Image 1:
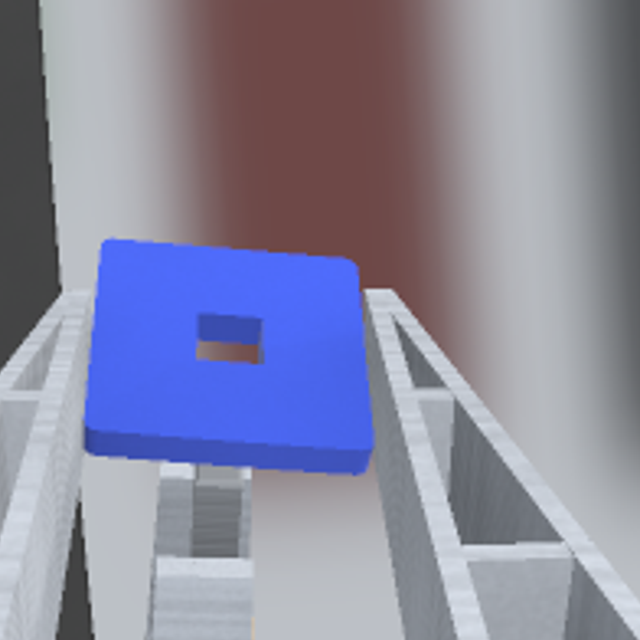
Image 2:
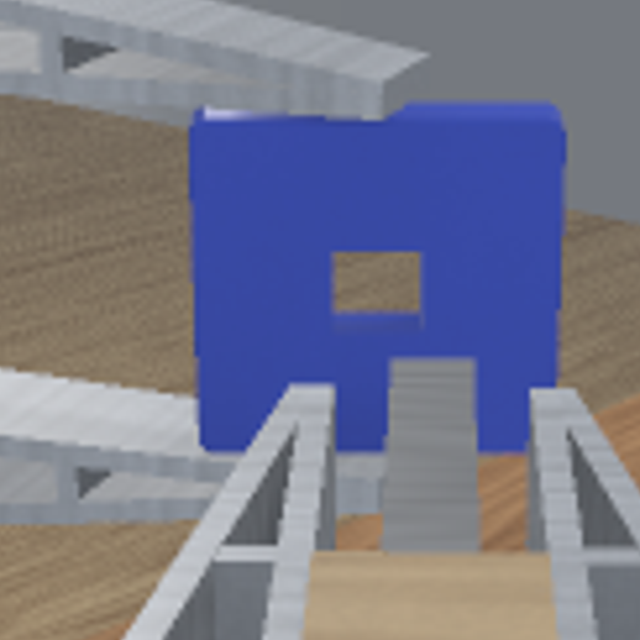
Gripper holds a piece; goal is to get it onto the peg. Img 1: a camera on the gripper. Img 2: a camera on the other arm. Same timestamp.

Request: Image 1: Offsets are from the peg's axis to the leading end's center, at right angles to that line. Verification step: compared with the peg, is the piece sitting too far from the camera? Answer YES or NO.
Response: NO

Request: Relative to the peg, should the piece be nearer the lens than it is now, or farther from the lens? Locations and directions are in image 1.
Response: Farther

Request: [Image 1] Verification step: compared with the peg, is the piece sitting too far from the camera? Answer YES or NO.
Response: NO

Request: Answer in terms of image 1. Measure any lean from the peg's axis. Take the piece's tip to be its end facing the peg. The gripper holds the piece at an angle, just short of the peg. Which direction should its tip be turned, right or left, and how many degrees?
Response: Right, 4 degrees

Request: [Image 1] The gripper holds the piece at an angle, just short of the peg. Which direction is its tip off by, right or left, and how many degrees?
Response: Left, 4 degrees
